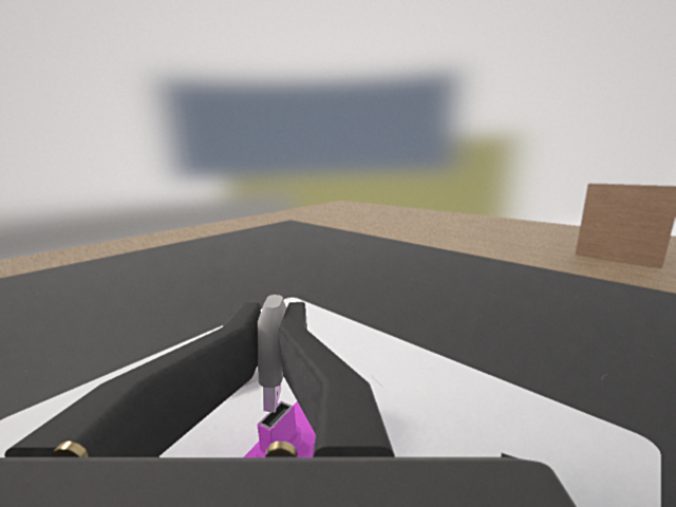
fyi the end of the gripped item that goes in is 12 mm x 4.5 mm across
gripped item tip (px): (272, 400)
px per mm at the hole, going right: 2.6
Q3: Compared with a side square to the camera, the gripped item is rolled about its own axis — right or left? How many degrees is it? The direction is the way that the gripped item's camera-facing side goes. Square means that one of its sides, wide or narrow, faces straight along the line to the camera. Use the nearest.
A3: 12 deg left
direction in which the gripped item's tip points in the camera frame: [-0.07, 0.95, 0.31]
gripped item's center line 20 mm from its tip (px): (273, 355)
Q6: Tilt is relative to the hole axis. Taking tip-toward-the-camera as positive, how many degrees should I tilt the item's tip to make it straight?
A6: 3 degrees
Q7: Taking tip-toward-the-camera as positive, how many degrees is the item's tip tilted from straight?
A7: -3 degrees
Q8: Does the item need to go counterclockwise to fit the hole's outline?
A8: No
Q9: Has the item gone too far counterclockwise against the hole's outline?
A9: Yes
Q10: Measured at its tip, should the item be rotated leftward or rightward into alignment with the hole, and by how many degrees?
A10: Rightward, 5°
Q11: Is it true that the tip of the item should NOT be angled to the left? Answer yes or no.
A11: yes
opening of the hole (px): (276, 414)
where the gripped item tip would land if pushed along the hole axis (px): (274, 420)
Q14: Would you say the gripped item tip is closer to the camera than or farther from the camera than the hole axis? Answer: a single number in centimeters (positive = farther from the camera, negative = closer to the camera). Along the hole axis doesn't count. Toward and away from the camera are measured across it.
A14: -0.3
